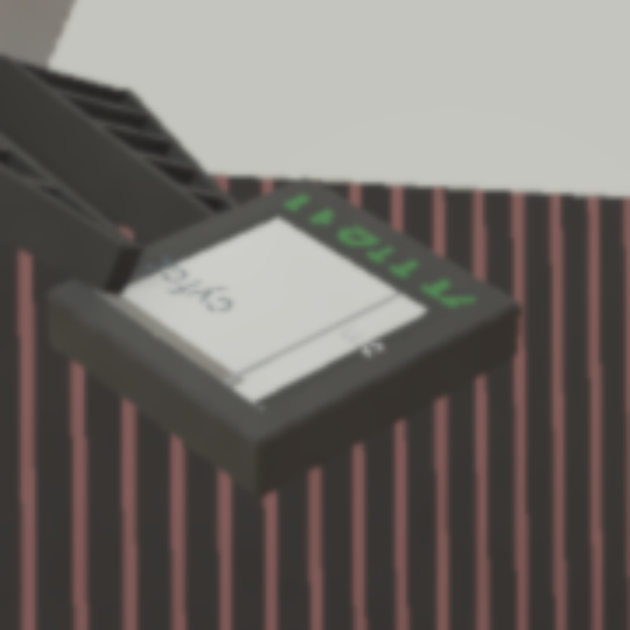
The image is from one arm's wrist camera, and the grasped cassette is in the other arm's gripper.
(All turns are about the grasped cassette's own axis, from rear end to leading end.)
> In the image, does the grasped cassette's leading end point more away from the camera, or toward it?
toward
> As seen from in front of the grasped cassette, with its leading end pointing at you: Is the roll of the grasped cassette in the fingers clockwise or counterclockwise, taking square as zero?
counterclockwise
